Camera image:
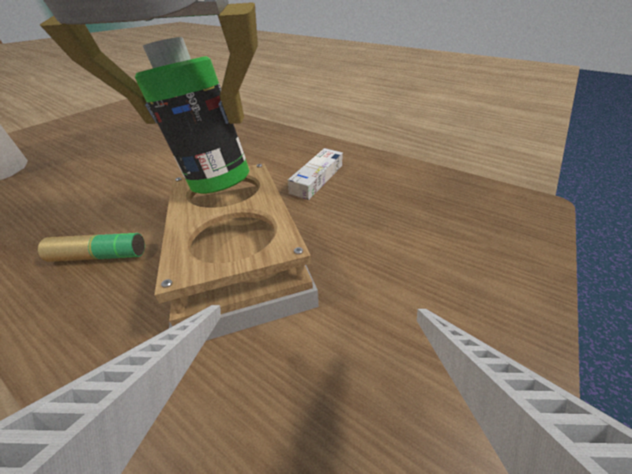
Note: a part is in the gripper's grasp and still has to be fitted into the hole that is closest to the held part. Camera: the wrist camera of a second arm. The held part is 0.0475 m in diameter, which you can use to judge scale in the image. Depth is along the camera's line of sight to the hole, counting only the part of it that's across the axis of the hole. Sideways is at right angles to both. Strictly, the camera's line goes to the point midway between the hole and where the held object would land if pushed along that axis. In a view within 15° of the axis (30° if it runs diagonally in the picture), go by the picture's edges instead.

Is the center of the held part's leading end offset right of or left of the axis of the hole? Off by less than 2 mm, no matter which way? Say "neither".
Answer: neither
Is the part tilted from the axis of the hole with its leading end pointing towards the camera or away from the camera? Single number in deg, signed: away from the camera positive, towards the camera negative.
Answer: -5
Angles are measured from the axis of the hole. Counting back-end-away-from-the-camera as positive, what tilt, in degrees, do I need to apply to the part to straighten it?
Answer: -5 degrees
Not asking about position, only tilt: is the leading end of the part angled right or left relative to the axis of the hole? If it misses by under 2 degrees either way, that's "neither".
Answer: Right
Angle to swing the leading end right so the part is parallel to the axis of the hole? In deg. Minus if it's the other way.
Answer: -8
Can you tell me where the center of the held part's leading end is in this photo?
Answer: (221, 180)
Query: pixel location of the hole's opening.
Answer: (223, 188)
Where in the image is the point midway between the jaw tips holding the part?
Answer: (194, 119)
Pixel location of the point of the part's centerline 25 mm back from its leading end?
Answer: (208, 149)
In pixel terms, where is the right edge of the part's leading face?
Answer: (247, 171)
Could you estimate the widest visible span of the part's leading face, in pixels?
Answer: 57
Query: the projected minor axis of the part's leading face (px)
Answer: 18
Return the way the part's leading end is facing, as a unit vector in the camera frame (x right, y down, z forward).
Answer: [0.19, 0.80, 0.57]
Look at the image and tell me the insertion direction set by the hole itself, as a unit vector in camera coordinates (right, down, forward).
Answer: [0.04, 0.80, 0.60]
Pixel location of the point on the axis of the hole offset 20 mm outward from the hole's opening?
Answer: (217, 165)
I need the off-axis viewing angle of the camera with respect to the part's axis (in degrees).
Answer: 71
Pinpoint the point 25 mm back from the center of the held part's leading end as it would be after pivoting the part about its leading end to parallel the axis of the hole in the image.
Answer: (212, 149)
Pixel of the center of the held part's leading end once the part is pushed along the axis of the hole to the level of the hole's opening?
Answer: (223, 189)
